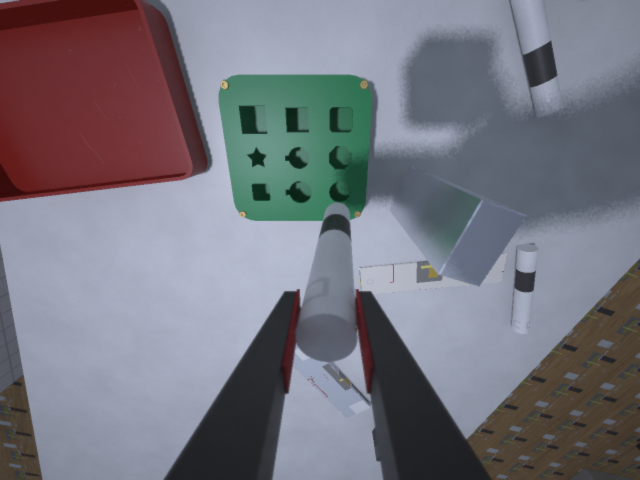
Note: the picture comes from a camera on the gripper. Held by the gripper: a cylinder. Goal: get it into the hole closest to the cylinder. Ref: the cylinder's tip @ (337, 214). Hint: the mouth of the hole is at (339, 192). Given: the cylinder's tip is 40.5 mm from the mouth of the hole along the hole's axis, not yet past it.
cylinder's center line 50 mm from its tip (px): (333, 255)
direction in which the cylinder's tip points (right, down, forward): [0.06, -0.38, 0.92]
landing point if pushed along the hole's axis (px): (335, 196)

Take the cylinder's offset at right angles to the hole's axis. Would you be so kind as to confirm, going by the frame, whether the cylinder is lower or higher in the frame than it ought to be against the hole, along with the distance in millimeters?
Lower, 3 mm

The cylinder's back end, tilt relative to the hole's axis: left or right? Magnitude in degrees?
left, 4°

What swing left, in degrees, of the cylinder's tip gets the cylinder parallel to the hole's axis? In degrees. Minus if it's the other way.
+4
